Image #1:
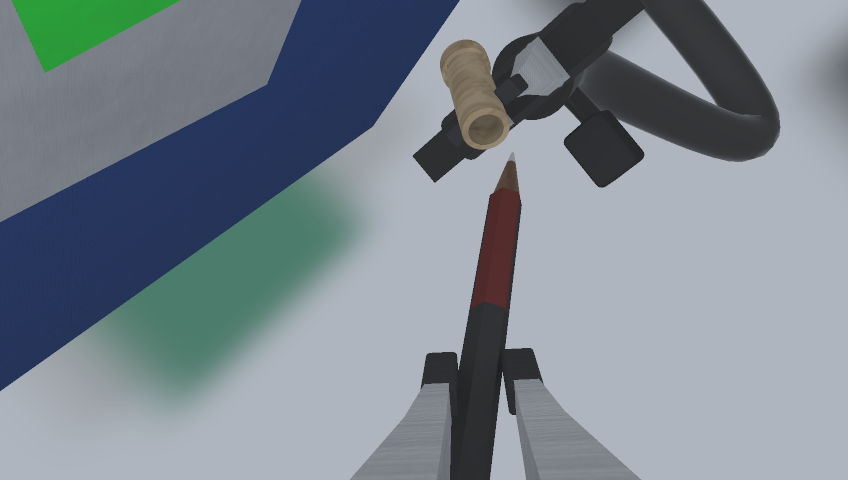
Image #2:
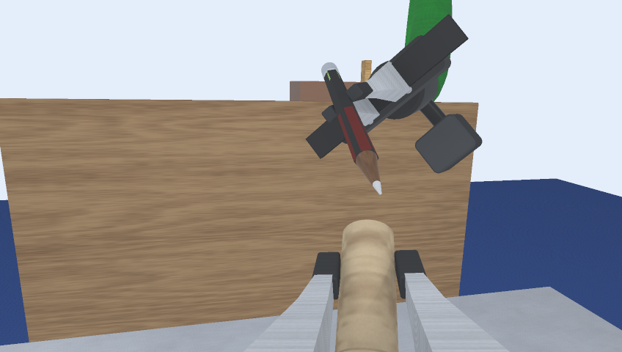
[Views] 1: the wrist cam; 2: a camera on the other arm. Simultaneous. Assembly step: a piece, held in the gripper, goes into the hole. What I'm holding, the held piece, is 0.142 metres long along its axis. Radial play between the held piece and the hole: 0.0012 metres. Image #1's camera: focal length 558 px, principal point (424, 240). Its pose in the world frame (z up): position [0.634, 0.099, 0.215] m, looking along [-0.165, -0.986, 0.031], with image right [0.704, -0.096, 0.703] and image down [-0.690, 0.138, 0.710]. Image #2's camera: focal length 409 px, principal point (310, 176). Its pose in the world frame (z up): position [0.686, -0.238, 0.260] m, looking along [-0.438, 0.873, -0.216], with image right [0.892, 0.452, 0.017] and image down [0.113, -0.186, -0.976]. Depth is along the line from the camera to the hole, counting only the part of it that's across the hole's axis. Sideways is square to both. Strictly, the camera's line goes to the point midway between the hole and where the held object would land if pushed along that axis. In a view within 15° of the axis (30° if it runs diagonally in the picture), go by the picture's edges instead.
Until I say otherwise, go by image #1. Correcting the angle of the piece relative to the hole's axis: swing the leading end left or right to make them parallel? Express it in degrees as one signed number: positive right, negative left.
-17
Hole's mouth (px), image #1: (486, 130)
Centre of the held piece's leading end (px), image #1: (512, 153)
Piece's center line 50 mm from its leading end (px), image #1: (497, 259)
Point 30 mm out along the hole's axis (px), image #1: (503, 181)
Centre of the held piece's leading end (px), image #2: (380, 193)
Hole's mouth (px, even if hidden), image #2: (368, 234)
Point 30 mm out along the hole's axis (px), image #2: (368, 173)
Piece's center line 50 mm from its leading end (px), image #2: (355, 132)
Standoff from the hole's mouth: 15.2 mm
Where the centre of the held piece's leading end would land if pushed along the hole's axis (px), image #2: (380, 226)
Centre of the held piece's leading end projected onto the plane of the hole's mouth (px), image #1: (503, 128)
